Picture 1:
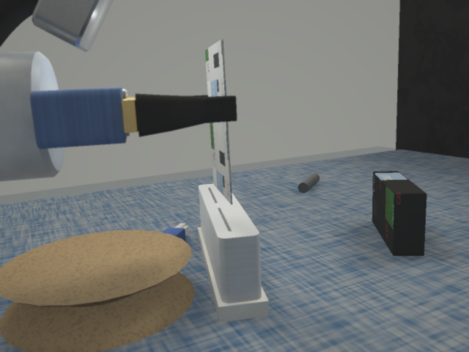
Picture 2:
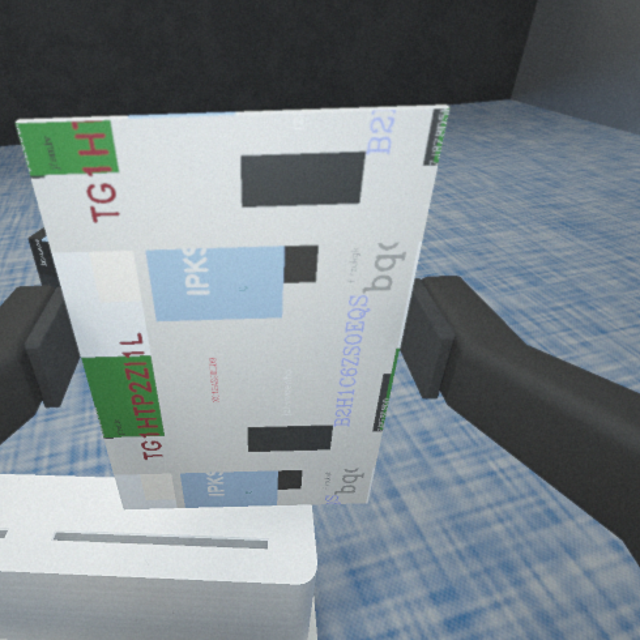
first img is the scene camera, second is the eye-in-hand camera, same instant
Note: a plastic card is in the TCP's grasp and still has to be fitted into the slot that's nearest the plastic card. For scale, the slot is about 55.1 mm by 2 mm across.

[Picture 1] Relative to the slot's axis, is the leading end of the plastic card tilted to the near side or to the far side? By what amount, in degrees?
0 degrees

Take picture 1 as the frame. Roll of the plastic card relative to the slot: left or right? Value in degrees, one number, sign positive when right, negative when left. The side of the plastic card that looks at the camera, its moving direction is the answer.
3

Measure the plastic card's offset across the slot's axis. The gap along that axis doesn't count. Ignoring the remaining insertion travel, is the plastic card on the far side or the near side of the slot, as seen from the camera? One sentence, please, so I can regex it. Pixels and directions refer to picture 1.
It is on the near side.

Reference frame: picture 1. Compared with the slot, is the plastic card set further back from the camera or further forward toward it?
Further forward
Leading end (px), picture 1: (222,194)
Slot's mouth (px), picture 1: (224,218)
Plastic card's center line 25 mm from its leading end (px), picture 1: (219,152)
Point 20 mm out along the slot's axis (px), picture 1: (222,188)
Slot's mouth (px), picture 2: (159,539)
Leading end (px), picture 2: (245,504)
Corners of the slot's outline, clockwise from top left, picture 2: (57,531), (266,539), (266,548), (54,539)
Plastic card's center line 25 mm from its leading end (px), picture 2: (242,431)
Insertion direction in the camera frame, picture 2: [0.03, 0.86, 0.50]
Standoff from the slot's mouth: 21.9 mm
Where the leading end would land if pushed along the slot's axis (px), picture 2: (246,556)
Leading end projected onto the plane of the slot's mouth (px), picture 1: (224,228)

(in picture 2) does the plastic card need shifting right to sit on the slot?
no

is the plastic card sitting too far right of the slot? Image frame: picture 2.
yes
